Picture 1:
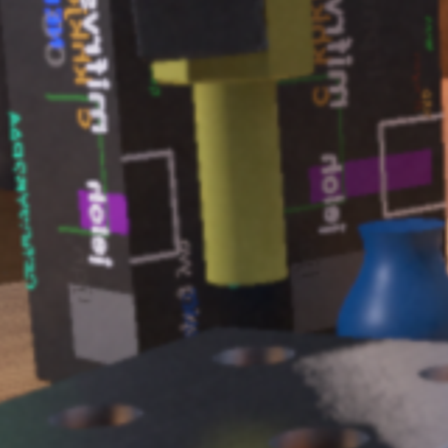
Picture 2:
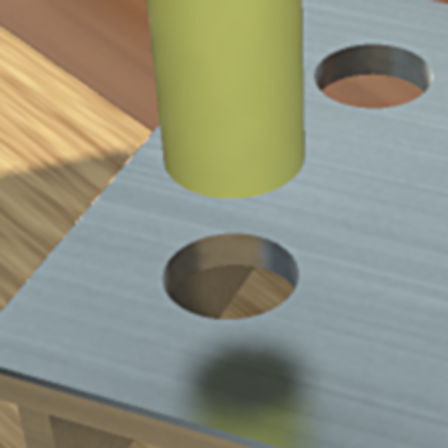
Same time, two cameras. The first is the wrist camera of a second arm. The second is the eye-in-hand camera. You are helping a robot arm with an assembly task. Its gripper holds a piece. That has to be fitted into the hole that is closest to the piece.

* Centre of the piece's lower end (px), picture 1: (247, 277)
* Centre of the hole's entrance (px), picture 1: (253, 355)
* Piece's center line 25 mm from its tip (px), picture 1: (235, 92)
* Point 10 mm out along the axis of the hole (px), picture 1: (249, 284)
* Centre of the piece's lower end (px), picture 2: (234, 156)
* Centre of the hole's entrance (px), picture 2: (230, 275)
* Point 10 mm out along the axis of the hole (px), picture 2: (223, 170)
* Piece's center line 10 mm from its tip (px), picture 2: (227, 33)
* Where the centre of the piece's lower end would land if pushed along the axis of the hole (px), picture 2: (241, 275)
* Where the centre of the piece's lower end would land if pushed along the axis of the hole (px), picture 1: (252, 357)
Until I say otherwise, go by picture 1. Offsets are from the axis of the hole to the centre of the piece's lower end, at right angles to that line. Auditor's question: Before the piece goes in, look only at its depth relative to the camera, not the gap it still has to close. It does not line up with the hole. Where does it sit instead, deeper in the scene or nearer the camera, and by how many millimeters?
Nearer the camera, 0.9 mm
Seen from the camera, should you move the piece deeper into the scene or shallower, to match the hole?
Deeper
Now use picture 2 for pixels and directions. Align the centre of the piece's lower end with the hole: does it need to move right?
No
